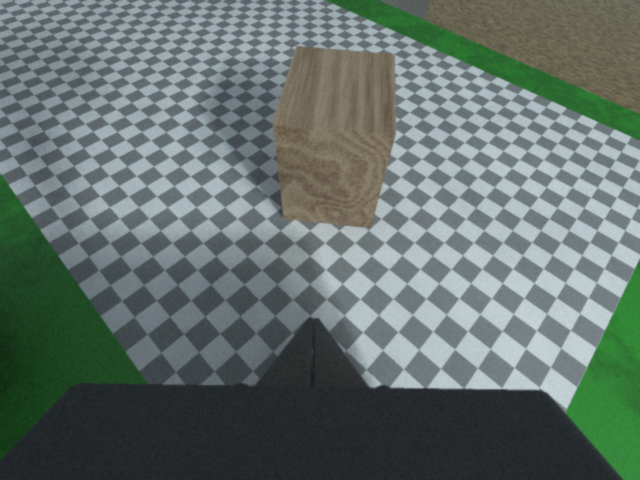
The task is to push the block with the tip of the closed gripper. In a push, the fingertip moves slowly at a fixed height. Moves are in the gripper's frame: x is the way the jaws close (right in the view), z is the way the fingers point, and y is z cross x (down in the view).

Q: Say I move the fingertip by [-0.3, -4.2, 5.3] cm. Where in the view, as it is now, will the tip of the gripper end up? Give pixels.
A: [310, 204]

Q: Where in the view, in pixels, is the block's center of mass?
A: [335, 142]

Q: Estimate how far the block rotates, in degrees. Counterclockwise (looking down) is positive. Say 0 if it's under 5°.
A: -6
